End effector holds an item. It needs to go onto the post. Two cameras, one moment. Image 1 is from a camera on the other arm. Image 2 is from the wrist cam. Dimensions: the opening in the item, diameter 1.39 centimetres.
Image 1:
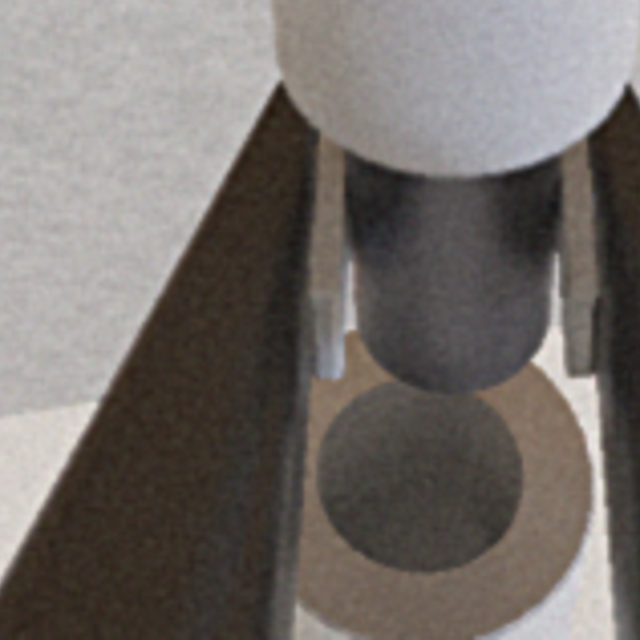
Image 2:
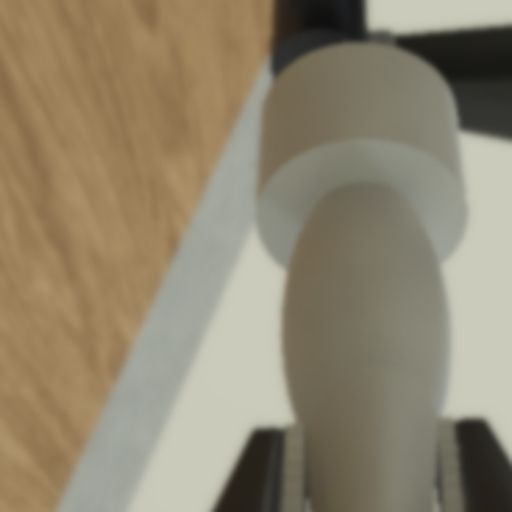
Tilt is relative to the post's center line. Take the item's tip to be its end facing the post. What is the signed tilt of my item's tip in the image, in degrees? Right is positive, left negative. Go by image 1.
4°
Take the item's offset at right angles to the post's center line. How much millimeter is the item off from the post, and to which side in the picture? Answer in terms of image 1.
2.2 mm to the left
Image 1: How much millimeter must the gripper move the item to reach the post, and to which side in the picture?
2.2 mm to the right
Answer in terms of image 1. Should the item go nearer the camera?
No
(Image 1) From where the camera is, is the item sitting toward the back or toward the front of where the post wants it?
front
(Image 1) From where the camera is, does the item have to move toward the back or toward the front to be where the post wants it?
back
